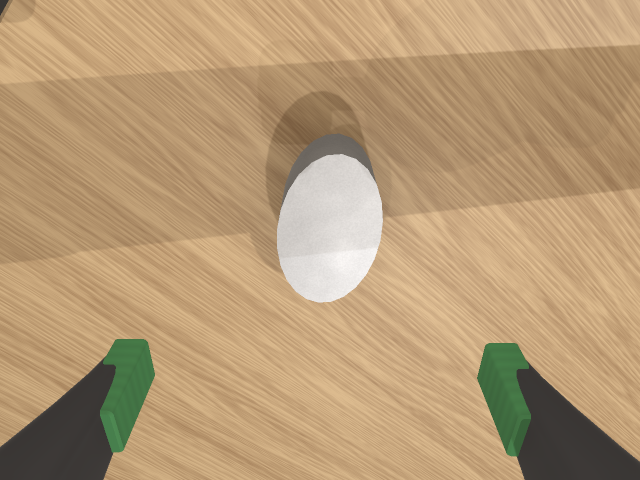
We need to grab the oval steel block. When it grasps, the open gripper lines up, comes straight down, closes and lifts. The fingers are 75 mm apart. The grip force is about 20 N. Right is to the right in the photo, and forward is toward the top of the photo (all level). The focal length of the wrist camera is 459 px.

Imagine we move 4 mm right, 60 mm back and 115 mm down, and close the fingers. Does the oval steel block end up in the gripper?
No.
